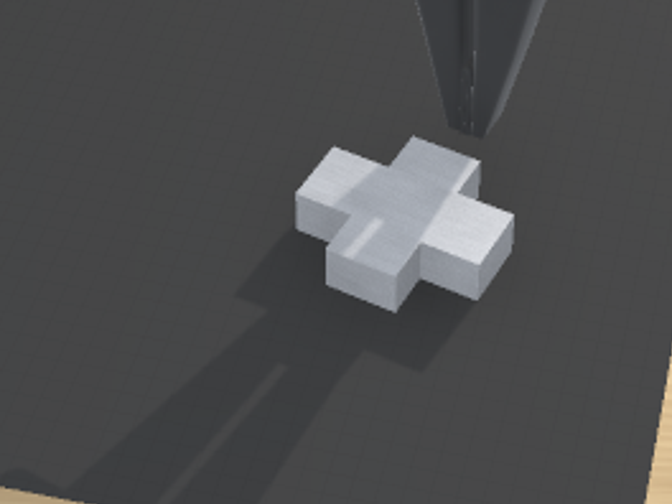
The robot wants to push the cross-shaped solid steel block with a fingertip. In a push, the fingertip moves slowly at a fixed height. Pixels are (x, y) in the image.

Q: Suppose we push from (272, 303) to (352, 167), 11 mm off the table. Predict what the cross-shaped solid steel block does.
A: It slides, and turns clockwise by about 40° (seen from above).
